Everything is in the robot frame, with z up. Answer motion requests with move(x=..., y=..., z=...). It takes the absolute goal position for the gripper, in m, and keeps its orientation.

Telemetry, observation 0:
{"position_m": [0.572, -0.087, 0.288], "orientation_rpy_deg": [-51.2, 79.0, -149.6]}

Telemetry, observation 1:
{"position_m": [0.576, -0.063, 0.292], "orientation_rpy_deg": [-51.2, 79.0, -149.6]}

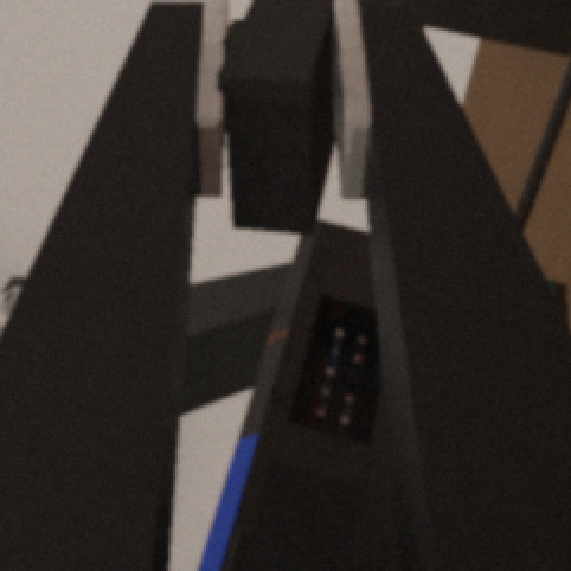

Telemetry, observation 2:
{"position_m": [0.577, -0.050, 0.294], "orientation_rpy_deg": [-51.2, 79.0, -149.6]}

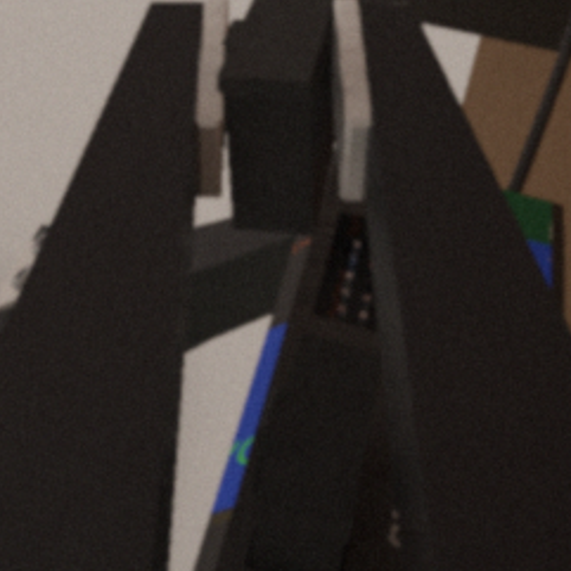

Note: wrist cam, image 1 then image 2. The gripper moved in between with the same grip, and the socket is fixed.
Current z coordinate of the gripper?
0.294 m
